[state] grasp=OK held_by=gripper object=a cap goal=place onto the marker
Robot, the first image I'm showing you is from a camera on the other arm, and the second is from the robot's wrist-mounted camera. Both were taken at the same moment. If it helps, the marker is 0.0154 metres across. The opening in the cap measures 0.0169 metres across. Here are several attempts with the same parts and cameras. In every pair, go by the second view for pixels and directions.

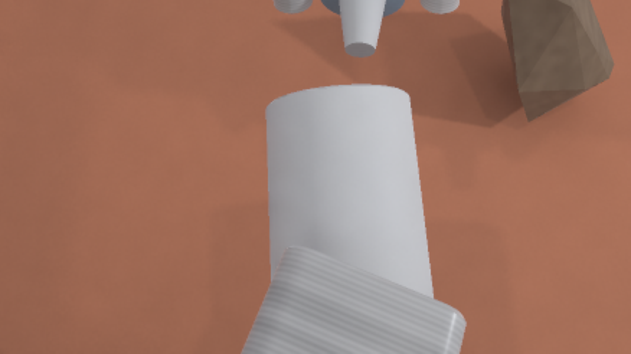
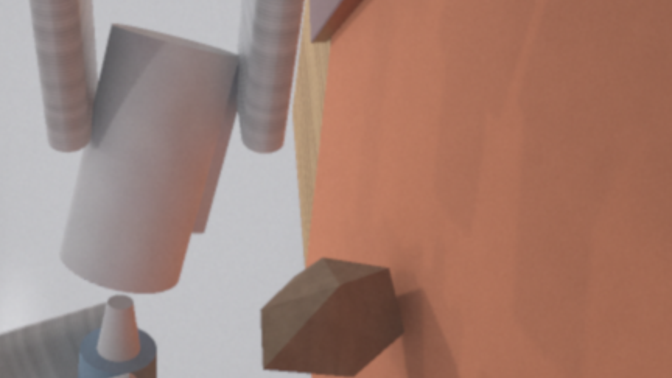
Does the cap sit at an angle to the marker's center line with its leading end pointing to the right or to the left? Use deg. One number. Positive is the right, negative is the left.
-11

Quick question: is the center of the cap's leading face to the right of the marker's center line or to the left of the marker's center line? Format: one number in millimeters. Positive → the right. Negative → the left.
0
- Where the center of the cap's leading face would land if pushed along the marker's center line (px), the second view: (117, 311)
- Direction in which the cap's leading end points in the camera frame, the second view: [-0.24, 0.95, 0.20]

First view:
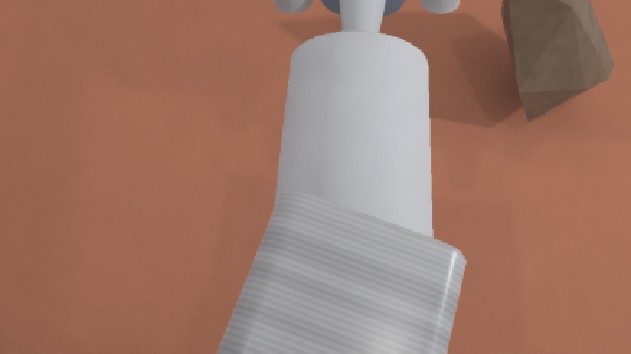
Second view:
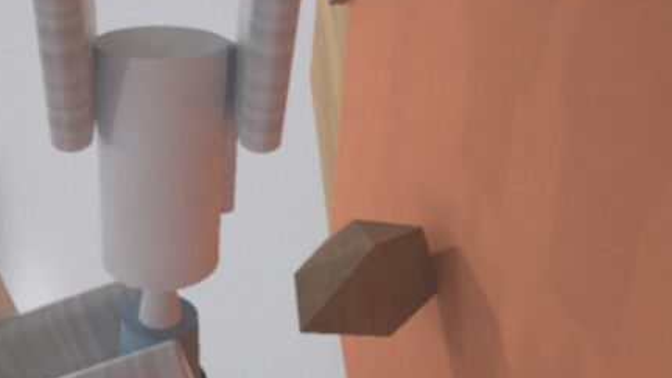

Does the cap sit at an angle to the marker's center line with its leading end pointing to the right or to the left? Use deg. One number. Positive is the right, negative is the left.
0

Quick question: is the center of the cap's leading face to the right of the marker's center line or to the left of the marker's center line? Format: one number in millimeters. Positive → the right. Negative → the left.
0
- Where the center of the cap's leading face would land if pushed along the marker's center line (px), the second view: (160, 269)
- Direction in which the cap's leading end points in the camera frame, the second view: [-0.01, 0.92, 0.39]

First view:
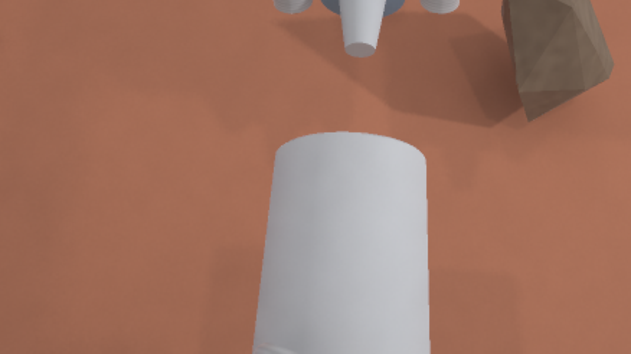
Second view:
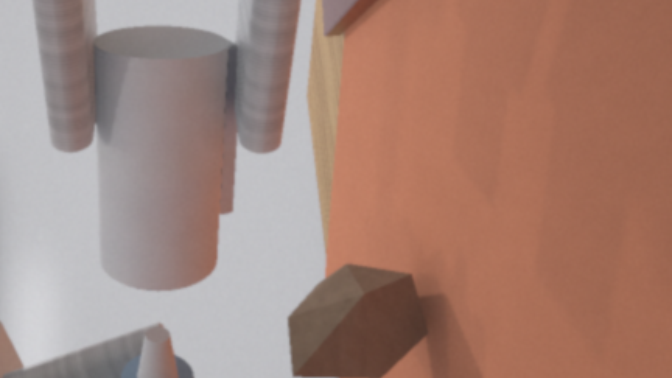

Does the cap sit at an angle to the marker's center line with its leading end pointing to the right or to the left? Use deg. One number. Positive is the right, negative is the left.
0

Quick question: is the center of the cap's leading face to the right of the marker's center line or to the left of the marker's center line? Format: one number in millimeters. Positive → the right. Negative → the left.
0
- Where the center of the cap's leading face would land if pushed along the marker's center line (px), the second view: (158, 336)
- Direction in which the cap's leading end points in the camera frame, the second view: [-0.02, 0.92, 0.39]
